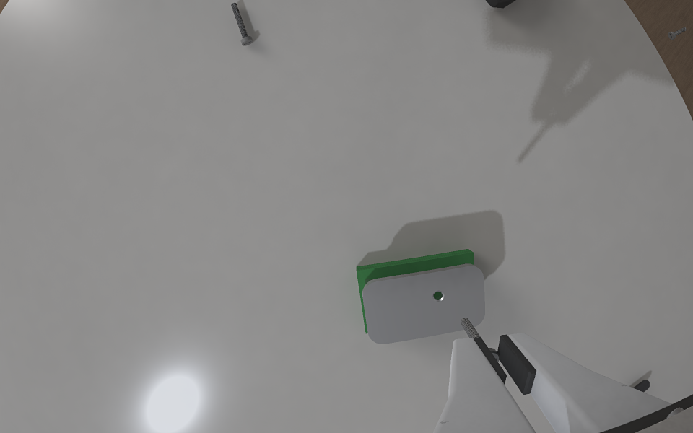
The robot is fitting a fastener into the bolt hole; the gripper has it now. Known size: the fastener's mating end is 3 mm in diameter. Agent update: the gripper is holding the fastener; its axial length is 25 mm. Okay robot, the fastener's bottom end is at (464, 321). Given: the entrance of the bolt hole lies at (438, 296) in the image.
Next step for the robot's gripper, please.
Swing the fastener's back end 3° toward the top of the picture, pivoting on its tip. Move the fastener 4.1 mm toward the bottom of the picture. Then slide it straight in.
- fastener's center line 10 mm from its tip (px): (473, 335)
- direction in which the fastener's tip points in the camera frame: [0.00, -0.17, 0.99]
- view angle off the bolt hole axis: 25°
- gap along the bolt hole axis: 36.5 mm
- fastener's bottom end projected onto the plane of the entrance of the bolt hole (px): (438, 287)
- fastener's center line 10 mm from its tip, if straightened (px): (474, 334)
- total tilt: 3°
